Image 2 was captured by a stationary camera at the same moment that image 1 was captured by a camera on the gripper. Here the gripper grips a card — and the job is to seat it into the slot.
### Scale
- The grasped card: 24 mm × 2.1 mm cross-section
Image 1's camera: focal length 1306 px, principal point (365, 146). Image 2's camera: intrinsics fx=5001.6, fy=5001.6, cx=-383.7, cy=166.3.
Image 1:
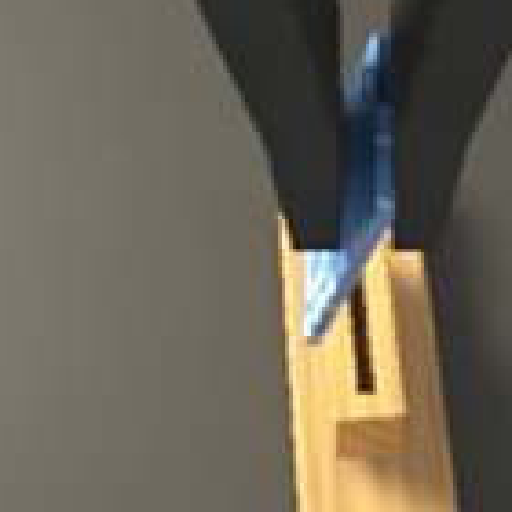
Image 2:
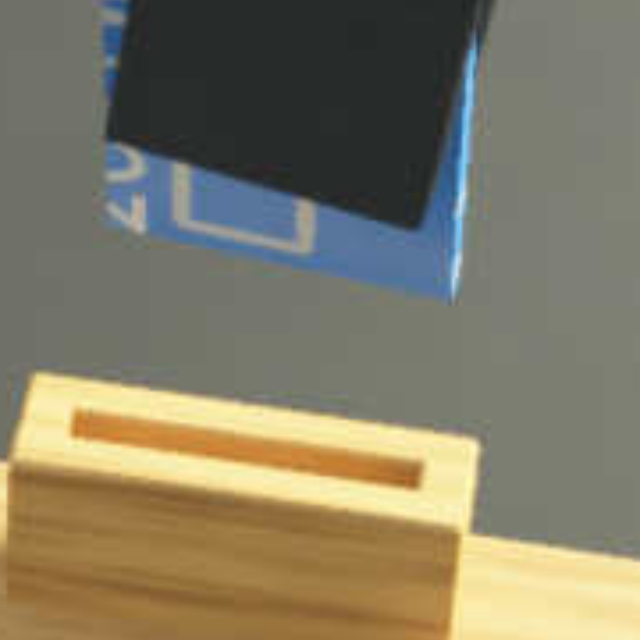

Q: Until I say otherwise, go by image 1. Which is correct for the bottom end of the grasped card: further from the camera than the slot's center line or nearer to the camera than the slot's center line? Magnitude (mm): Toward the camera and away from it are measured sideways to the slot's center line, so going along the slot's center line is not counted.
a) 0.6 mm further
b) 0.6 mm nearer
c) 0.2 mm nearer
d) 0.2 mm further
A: a
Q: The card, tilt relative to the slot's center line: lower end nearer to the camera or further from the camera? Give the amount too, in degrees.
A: 1 degree nearer
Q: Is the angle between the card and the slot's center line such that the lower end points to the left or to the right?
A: Left
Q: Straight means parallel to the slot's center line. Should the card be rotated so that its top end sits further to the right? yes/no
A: no
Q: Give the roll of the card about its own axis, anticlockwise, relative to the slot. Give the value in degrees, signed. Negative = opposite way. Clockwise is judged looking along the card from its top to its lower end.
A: -5
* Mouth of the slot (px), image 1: (359, 309)
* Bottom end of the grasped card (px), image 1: (313, 260)
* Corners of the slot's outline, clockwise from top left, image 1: (342, 232), (360, 230), (378, 393), (358, 394)
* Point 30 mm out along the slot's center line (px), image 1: (361, 195)
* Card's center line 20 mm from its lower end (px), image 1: (354, 178)
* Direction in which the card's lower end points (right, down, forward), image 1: [-0.27, 0.54, 0.79]
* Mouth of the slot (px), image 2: (243, 448)
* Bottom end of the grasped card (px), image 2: (282, 252)
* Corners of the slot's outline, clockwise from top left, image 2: (72, 409), (422, 462), (418, 488), (65, 434)
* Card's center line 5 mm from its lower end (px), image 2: (283, 211)
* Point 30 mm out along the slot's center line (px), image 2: (268, 114)
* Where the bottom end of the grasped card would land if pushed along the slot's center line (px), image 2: (271, 394)
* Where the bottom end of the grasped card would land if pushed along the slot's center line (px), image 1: (315, 306)
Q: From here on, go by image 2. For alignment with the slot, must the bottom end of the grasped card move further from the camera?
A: No
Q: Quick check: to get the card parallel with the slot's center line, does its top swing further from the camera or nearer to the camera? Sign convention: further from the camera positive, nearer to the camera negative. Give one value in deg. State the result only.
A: 15
